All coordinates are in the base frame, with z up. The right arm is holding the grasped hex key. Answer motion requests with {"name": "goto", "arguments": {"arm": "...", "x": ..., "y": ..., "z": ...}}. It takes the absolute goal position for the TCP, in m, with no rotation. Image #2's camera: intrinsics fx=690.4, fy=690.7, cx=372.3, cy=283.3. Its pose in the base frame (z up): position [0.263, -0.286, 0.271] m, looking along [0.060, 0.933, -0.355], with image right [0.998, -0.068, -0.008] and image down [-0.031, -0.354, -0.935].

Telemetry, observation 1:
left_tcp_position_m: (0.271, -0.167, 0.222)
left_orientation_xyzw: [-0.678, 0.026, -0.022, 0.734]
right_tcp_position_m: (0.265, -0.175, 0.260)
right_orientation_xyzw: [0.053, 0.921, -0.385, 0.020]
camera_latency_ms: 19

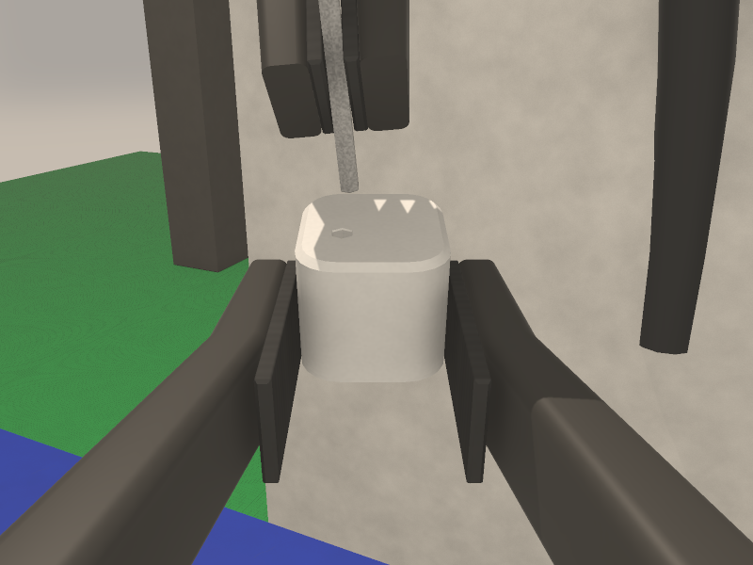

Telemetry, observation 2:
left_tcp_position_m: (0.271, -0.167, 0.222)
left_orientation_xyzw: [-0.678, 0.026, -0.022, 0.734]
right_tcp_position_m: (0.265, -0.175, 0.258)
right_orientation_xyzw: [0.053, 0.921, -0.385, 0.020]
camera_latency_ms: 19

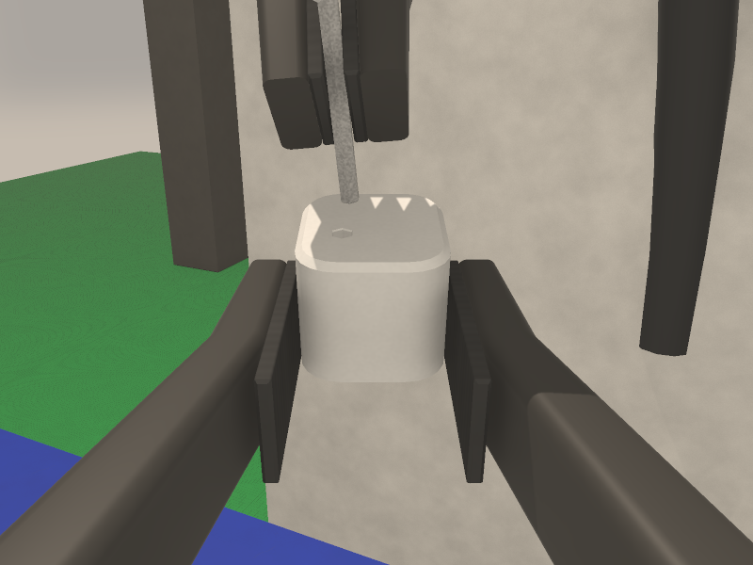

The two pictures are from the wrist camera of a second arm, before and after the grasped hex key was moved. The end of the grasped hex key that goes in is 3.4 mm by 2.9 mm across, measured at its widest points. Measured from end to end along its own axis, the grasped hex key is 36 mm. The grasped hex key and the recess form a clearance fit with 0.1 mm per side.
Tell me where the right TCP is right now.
(0.265, -0.175, 0.258)
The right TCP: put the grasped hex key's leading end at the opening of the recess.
{"name": "goto", "arguments": {"arm": "right", "x": 0.263, "y": -0.174, "z": 0.252}}
